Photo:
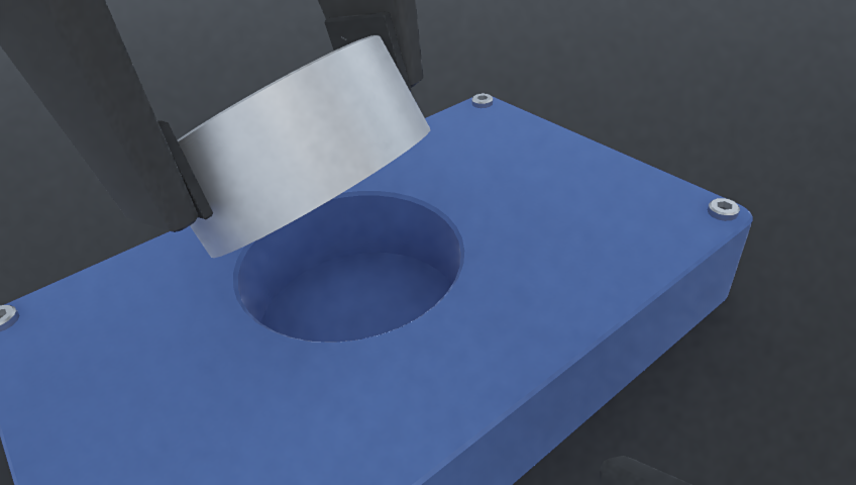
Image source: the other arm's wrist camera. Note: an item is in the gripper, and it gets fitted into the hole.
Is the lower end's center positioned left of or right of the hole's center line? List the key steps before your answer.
Lower end at [322, 190], hole at [349, 255]
Gap along the axis ≈ 18.2 mm
Pushed straight in, it lands at [338, 266]
Its miss has a component of 13.2 px left
Scale that way ≈ 5.04 px/mm
Offset = 13.2 / 5.04 = 2.6 mm
=> left
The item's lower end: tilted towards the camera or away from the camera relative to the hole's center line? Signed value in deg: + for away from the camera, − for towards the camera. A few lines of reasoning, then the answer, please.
If it were straight, the item would be seen about 57° from end-on
It's seen about 85° from end-on
Its tail end leans 85 - 57 = 28° away from the camera, so its lower end points towards the camera
=> -28
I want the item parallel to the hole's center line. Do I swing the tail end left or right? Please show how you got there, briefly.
Lower end at [322, 190]
10 mm back along its center line: [292, 141]
If it were straight, that would be at [311, 141]
The difference has a component of 19.8 px left
At about 5.86 px/mm, that's 19.8 / 5.86 = 3.4 mm
Its tail end leans asin(3.4 / 10) = 20° that way, so its lower end points right
=> right
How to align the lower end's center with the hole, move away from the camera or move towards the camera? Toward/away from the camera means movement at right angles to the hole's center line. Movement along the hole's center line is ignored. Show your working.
Lower end at [322, 190], hole at [349, 255]
Gap along the axis ≈ 18.2 mm
Pushed straight in, it lands at [338, 266]
Its miss has a component of 8.2 px towards the camera
Scale that way ≈ 3.16 px/mm
Offset = 8.2 / 3.16 = 2.6 mm
=> away
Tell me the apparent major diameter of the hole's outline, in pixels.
226
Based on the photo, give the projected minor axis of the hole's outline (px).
141
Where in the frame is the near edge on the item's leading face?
[300, 217]
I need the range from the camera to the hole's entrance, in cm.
12.6 cm
